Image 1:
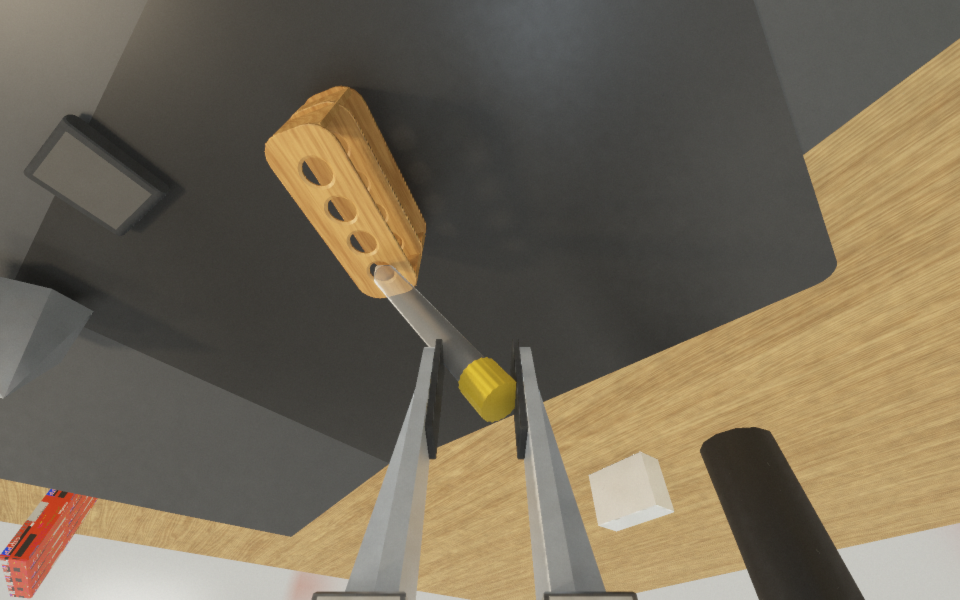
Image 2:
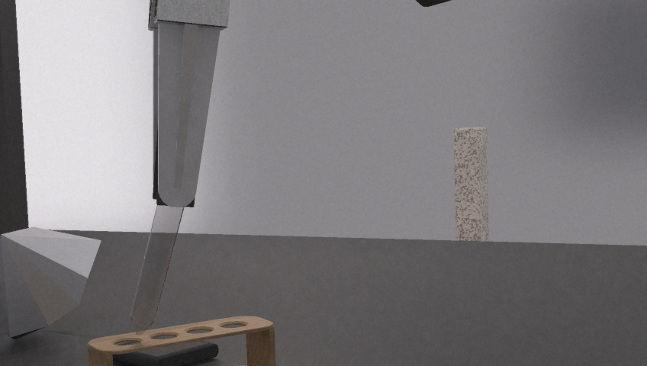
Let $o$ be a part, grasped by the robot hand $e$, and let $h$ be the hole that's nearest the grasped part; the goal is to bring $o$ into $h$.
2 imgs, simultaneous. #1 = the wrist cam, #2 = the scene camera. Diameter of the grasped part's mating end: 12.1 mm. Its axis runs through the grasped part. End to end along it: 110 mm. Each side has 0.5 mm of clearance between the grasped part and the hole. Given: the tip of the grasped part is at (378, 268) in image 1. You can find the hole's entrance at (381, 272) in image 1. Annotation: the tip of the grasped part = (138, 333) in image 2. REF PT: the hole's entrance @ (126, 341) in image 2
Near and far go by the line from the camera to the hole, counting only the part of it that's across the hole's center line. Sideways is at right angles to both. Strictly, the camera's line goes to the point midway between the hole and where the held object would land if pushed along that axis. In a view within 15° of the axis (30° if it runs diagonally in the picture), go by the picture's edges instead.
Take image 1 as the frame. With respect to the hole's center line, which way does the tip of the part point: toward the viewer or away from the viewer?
away
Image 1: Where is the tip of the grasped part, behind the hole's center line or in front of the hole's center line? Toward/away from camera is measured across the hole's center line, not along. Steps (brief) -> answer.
Image 1: tip at (378, 268), hole at (381, 272)
Image 2: tip at (138, 333), hole at (126, 341)
Let g be the gap along the axis, d the offset away from image 1's camera, and s the offset to the right in image 1
s ≈ -2.4 mm
In image 1 it looks -1.7 mm out along the axis: 0.66 g + 0.75 d + 0.01 s = -1.7
In image 2 it looks 3.7 mm out along the axis: 0.97 g + 0.08 d - 0.21 s = 3.7
Solving: g = 3.8 mm, d = -5.5 mm
So: in front
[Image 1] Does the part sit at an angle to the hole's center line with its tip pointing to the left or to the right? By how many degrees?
left, 25 degrees
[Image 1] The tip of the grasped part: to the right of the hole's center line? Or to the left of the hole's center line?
left
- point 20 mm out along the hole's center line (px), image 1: (374, 298)
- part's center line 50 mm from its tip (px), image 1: (419, 313)
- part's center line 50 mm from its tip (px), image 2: (158, 256)
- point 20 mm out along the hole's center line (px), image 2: (124, 301)
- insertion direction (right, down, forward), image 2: [0.03, 1.00, 0.09]
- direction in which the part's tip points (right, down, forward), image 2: [-0.28, 0.79, 0.55]
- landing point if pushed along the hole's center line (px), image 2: (139, 340)
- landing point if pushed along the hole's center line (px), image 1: (379, 263)
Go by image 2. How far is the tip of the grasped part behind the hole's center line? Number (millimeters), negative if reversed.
0.3
